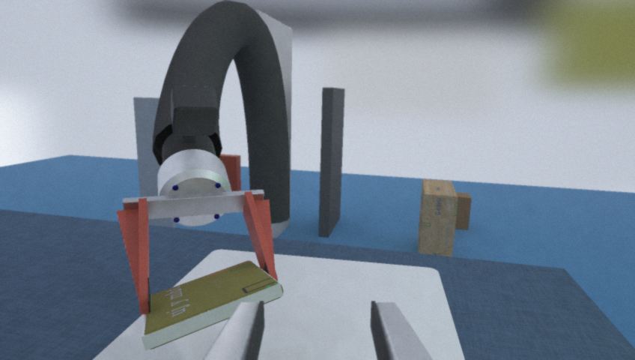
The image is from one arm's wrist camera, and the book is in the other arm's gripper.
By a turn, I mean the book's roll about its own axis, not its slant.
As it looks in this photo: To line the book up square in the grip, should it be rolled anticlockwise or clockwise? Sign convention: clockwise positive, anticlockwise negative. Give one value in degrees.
+13
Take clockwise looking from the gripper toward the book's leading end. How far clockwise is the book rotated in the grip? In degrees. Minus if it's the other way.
+13
